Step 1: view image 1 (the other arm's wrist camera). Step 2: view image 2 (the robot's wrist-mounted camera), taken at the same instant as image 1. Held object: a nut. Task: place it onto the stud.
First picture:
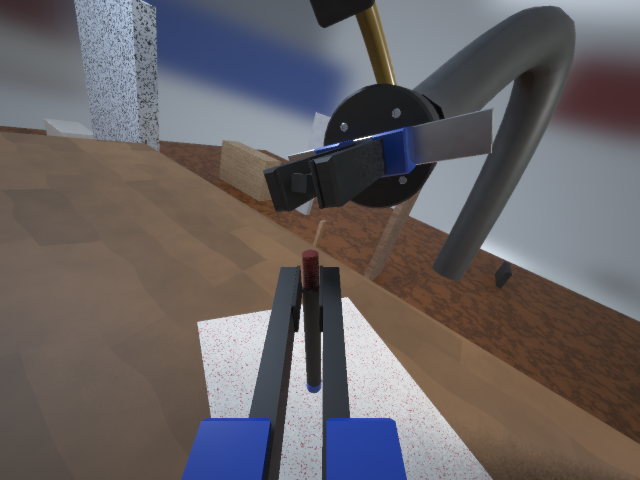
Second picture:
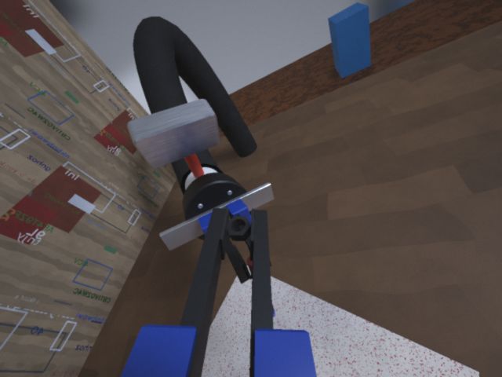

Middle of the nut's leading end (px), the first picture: (309, 191)
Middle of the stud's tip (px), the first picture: (310, 253)
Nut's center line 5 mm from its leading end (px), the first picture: (309, 178)
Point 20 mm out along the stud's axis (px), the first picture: (308, 211)
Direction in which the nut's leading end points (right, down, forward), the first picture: [-0.05, 0.94, 0.32]
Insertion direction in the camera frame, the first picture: [0.00, 0.89, 0.45]
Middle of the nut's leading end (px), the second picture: (240, 231)
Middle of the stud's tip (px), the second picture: (252, 260)
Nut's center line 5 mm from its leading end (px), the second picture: (238, 226)
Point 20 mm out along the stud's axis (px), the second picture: (246, 242)
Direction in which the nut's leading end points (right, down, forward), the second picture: [0.16, 0.66, 0.73]
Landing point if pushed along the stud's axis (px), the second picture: (250, 258)
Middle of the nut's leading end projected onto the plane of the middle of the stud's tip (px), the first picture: (311, 255)
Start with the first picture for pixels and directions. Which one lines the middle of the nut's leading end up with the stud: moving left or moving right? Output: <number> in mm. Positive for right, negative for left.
0
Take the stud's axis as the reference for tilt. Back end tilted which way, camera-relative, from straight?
Away from the camera.
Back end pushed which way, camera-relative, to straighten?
Toward the camera.
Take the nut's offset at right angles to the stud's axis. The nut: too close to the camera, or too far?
Too close
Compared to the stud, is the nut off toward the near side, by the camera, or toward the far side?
Toward the near side, 2 mm.
